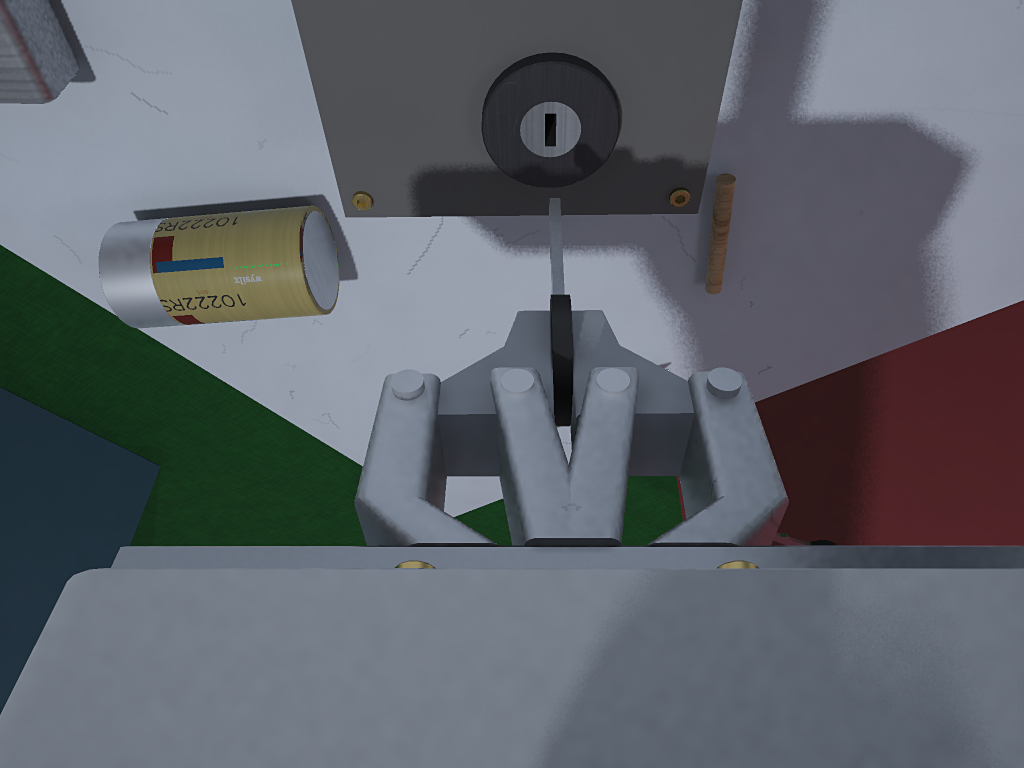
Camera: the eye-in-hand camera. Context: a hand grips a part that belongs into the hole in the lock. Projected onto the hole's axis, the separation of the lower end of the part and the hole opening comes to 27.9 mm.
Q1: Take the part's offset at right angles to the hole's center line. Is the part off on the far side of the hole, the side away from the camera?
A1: No
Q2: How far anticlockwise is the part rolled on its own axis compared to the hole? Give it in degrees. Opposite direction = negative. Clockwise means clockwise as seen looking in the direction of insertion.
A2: 0
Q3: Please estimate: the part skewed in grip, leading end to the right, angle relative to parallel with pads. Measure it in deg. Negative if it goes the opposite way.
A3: 0
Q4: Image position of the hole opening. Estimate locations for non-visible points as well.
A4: (550, 130)
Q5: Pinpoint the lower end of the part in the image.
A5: (554, 204)
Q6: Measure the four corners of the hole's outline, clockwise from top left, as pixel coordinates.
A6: (545, 113), (556, 113), (555, 146), (544, 146)
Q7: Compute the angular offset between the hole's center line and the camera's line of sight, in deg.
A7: 31°
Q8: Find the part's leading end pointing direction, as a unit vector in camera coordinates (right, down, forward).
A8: [0.01, -0.77, 0.64]
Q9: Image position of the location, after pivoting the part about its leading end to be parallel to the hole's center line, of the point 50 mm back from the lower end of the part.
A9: (561, 405)
